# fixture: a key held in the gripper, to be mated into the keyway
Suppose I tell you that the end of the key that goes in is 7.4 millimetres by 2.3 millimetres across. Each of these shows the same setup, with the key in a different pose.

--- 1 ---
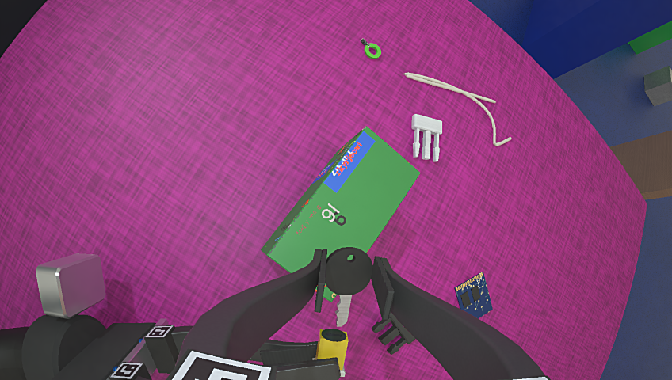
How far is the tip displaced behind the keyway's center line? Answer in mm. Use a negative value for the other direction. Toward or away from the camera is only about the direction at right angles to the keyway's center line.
0.3

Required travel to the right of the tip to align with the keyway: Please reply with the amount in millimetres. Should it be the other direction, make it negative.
-1.6
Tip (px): [338, 325]

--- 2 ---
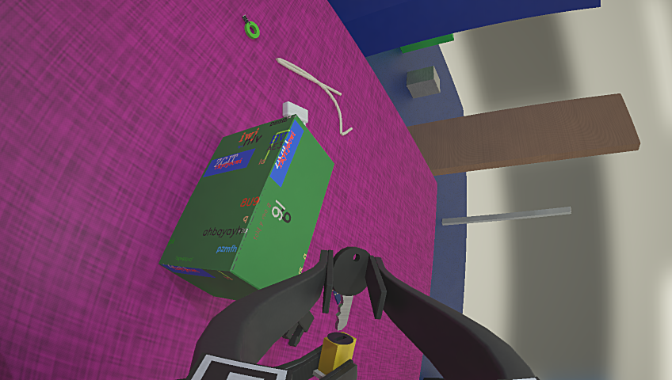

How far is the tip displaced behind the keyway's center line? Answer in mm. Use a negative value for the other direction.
1.6

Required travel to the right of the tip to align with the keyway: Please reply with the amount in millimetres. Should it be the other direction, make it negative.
2.0
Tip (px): [338, 329]

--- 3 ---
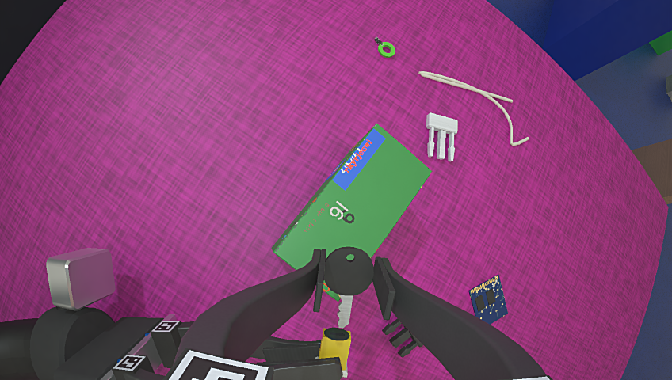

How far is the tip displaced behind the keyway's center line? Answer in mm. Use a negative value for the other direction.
2.2

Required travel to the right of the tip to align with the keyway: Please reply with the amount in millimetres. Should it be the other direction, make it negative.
-1.4
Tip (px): [340, 326]

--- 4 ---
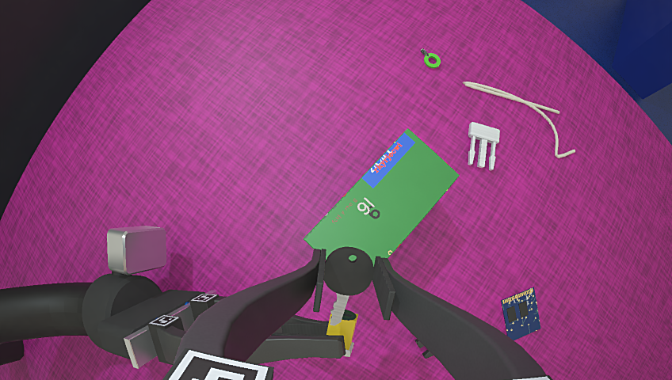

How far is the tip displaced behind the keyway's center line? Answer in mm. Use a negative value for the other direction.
-15.7

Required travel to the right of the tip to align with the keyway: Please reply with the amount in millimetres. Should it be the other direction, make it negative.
5.4
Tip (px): [332, 324]

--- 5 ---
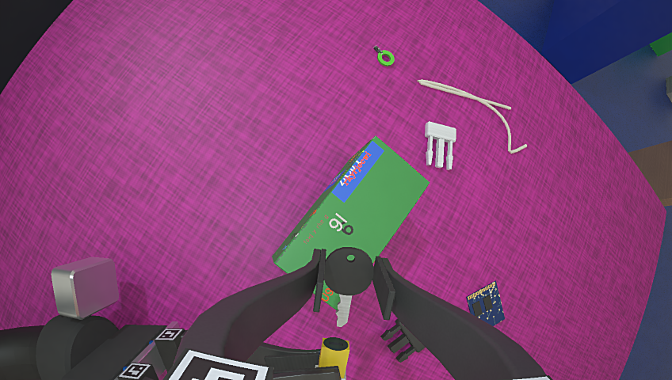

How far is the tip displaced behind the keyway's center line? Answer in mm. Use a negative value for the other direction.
0.0

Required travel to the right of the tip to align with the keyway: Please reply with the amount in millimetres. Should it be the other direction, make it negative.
0.0
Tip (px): [339, 325]

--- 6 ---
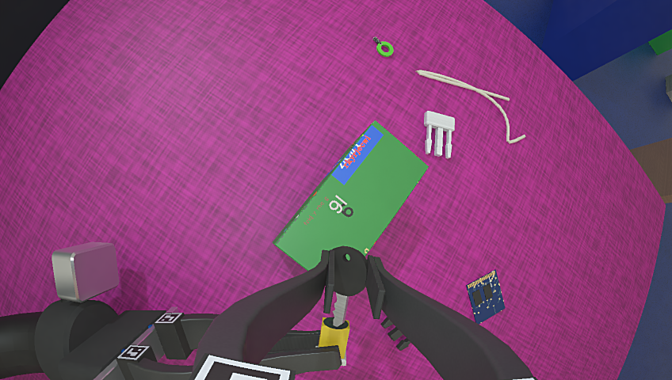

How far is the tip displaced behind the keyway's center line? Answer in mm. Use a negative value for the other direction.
-3.7

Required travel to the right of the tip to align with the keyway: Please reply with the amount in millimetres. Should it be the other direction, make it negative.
-0.4
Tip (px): [336, 325]

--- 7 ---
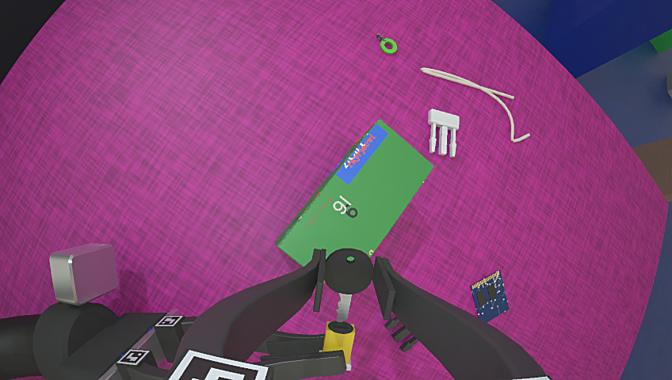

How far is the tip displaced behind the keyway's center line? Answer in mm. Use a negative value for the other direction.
6.1

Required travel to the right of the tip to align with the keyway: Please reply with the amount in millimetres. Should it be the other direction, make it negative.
1.2
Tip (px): [339, 320]

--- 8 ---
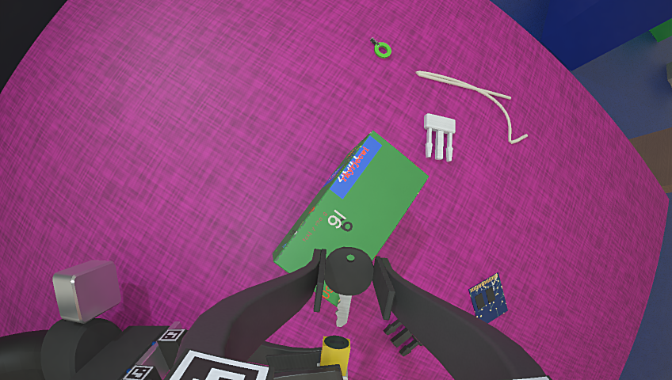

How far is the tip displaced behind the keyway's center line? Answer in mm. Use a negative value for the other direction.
-0.1

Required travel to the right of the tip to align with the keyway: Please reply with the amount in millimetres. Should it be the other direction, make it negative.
0.1
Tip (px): [339, 325]
